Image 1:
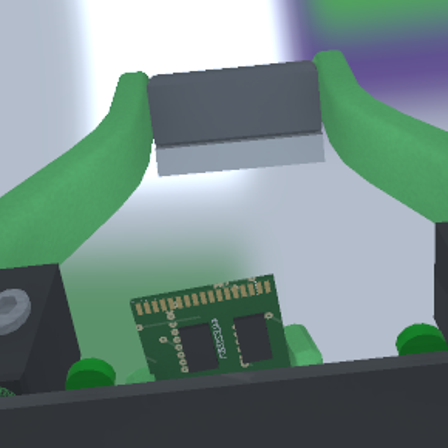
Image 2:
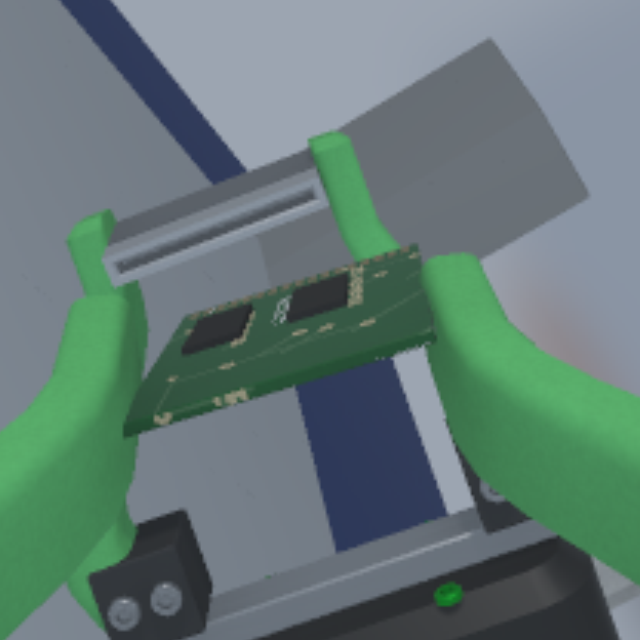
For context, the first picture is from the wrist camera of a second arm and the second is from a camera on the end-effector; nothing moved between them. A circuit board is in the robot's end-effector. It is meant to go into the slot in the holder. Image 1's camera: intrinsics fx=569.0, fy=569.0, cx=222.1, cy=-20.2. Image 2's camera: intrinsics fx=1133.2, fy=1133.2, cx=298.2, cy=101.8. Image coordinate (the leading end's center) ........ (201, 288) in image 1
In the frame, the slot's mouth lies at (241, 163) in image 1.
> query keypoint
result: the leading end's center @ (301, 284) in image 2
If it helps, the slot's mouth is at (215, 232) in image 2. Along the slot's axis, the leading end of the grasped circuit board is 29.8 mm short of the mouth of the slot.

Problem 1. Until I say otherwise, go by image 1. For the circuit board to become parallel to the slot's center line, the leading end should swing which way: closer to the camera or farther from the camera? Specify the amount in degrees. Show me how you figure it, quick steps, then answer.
Leading end at (201, 288)
20 mm back along its center line: (216, 348)
If it were straight, that would be at (210, 359)
The difference has a component of 8.4 px farther from the camera
At about 3.19 px/mm, that's 8.4 / 3.19 = 2.6 mm
Its rear end leans asin(2.6 / 20) = 7° that way, so its leading end points closer to the camera
Final answer: Farther, 7 degrees

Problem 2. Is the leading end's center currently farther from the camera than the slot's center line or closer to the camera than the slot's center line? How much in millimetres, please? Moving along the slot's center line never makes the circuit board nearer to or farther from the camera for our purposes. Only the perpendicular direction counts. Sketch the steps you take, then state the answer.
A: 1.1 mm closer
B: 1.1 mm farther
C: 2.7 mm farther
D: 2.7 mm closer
Image 1: leading end at (201, 288), slot at (241, 163)
Image 2: leading end at (301, 284), slot at (215, 232)
Let g be the gap along the axis, d the offset away from image 1's camera, and s the offset to the right in image 1
s ≈ -13.0 mm
In image 1 it looks 28.0 mm out along the axis: 0.89 g - 0.46 d - 0.02 s = 28.0
In image 2 it looks 6.6 mm out along the axis: 0.29 g - 0.89 d + 0.34 s = 6.6
Solving: g = 29.8 mm, d = -2.7 mm
Final answer: D

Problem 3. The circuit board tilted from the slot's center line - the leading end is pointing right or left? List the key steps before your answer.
Leading end at (201, 288)
20 mm back along its center line: (216, 348)
If it were straight, that would be at (210, 359)
The difference has a component of 6.6 px right
At about 3.95 px/mm, that's 6.6 / 3.95 = 1.7 mm
Its rear end leans asin(1.7 / 20) = 5° that way, so its leading end points left
Final answer: Left

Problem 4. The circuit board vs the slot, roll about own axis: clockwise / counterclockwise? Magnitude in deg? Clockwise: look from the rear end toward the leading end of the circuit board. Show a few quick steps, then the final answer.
Across its leading end, its midline runs from (130, 301) to (273, 275)
Matched to the slot, that would run from (130, 298) to (273, 277)
So it's rolled about 2° clockwise
Final answer: Clockwise, 2 degrees

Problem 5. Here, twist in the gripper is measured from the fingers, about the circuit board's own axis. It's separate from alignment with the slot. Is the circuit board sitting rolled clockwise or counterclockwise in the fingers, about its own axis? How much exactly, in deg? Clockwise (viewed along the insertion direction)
Counterclockwise, 12 degrees

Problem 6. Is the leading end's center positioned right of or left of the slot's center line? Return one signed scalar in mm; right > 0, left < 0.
-13.0
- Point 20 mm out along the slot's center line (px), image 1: (249, 238)
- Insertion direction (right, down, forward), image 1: [-0.10, -0.98, -0.17]
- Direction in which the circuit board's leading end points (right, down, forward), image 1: [-0.18, -0.94, -0.30]
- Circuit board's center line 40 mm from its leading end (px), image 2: (278, 369)
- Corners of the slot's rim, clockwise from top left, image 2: (115, 264), (312, 189), (316, 200), (119, 275)
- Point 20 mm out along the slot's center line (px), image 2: (212, 270)
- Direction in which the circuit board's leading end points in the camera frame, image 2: [0.07, -0.07, 0.99]
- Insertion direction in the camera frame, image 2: [-0.05, -0.18, 0.98]
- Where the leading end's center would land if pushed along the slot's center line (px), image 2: (292, 226)
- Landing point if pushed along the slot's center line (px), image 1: (187, 176)
